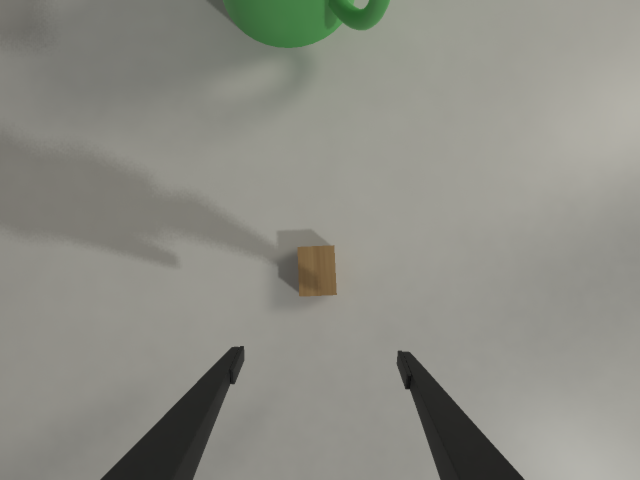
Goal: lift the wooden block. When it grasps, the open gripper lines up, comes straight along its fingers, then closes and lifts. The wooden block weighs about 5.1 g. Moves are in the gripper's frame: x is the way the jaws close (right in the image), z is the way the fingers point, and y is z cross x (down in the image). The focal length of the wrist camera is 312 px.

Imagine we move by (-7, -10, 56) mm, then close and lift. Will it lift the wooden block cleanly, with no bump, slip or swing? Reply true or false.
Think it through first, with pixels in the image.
Open fingertips: (255, 280) and (364, 283)
Their height above the table: 6 mm
Way in: clear.
The fingers overlap it by 11 mm from their tips.
Width at the pads: 20 mm
Once gripped, the pads press on it head-on.
Weight: about 5.1 g
Center of mass: (317, 270)
The pads can hold that.
Answer: true

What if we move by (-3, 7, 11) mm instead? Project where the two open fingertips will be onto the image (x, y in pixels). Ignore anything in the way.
(245, 351) and (384, 355)

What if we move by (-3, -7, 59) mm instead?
(264, 283) and (371, 286)
